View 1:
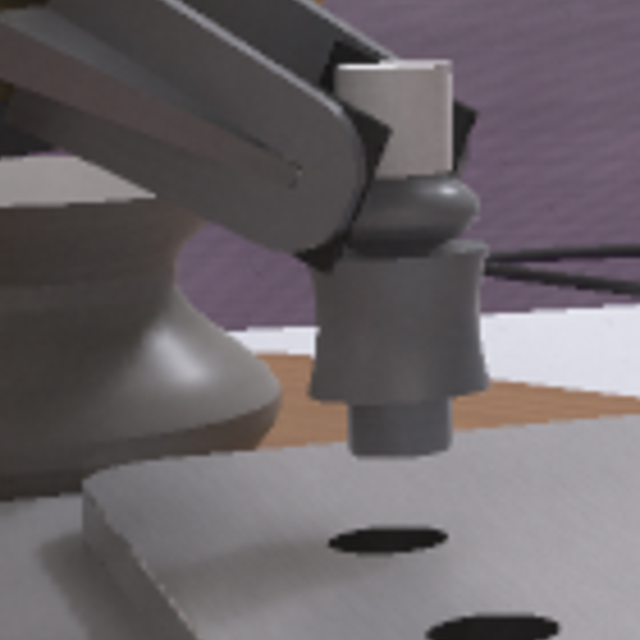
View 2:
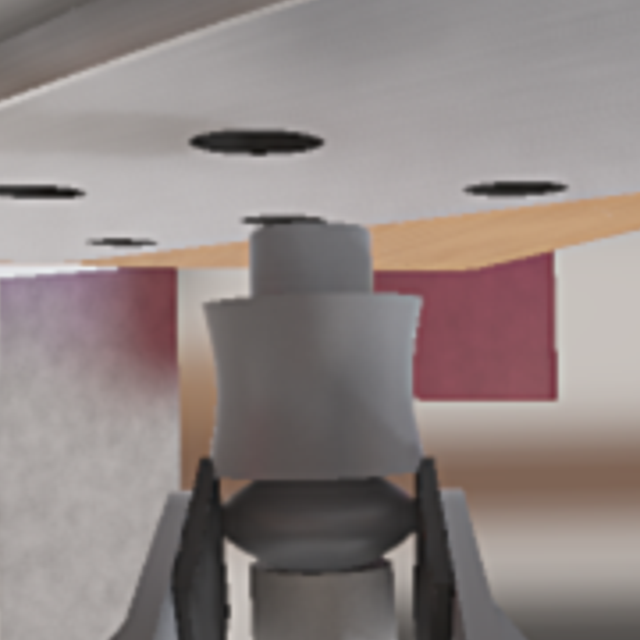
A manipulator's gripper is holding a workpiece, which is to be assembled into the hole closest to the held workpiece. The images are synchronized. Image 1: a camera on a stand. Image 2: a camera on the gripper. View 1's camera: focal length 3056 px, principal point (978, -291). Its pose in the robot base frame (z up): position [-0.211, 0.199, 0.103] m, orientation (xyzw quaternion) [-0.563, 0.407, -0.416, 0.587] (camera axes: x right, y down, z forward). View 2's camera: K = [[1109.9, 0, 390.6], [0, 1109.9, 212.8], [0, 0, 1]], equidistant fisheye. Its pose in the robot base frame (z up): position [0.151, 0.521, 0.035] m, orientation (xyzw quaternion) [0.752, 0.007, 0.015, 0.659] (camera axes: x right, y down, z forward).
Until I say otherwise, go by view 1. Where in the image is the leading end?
(400, 450)
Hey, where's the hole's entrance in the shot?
(388, 539)
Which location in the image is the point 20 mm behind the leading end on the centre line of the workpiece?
(397, 295)
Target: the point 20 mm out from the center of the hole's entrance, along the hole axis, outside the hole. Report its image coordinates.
(387, 382)
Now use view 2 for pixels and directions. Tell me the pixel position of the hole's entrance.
(256, 143)
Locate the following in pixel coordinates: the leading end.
(309, 231)
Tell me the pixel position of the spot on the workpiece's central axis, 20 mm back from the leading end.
(315, 416)
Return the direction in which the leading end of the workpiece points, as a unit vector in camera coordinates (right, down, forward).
[-0.04, -0.99, 0.16]
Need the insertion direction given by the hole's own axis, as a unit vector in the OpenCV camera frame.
[-0.01, -0.99, 0.13]
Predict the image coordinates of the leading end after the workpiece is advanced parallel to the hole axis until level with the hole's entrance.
(309, 139)
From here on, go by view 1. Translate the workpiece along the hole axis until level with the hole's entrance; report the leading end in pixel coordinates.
(400, 528)
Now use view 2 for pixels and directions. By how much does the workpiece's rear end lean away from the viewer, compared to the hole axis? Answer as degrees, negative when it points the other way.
-2
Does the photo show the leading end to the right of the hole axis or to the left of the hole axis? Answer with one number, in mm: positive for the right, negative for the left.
5.9
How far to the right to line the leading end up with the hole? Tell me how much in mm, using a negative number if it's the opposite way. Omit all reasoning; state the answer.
-5.9
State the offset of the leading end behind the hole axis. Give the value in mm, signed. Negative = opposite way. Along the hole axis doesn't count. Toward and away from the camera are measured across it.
-2.0
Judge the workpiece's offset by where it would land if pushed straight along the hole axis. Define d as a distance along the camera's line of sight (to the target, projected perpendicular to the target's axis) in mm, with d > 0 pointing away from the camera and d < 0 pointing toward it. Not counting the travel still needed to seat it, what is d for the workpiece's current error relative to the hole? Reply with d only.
-2.0
